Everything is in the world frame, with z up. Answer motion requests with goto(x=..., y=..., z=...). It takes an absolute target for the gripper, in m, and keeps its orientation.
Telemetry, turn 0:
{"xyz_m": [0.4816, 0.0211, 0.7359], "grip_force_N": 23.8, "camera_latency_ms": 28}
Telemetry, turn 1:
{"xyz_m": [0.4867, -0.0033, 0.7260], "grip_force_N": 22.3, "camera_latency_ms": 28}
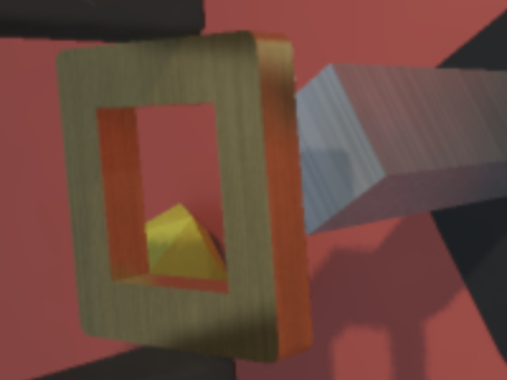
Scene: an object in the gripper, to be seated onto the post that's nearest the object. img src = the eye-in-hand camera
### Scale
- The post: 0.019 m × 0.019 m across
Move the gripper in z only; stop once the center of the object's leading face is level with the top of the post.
goto(x=0.4867, y=-0.0033, z=0.7039)

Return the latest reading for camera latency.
28 ms
